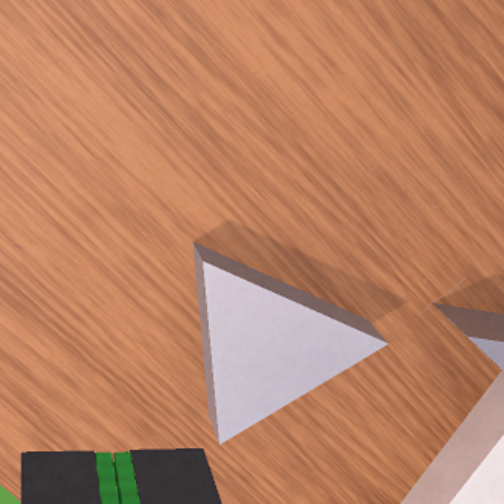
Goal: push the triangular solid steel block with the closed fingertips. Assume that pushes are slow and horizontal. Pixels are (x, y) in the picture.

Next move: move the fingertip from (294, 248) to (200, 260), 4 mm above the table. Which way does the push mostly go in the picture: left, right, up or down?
left

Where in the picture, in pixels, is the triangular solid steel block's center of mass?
(263, 339)

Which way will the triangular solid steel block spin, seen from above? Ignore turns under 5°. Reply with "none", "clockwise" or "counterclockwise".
counterclockwise
